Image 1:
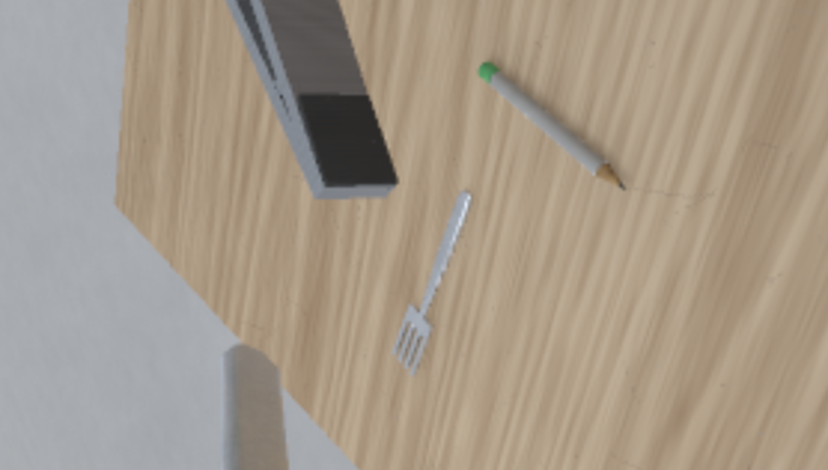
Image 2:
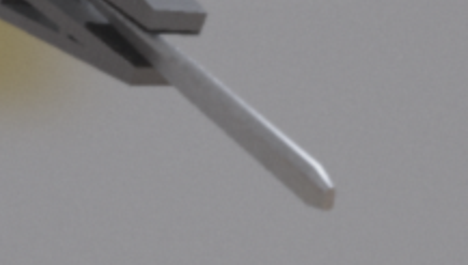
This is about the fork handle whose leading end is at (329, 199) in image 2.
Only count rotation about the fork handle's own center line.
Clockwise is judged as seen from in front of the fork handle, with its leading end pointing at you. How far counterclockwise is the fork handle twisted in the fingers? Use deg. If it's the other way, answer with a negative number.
27.4

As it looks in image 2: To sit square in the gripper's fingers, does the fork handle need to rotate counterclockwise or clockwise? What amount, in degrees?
clockwise, 27.4°

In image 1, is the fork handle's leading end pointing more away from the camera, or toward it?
away

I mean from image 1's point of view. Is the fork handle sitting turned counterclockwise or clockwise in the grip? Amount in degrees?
clockwise, 27.4°
